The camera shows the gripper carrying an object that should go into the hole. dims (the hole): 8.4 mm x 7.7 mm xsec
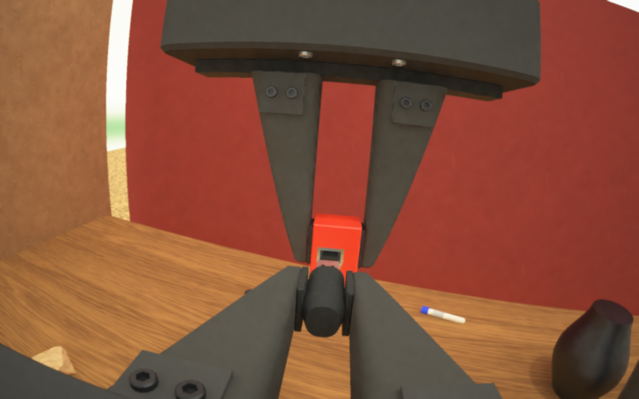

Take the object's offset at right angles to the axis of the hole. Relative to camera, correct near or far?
Far
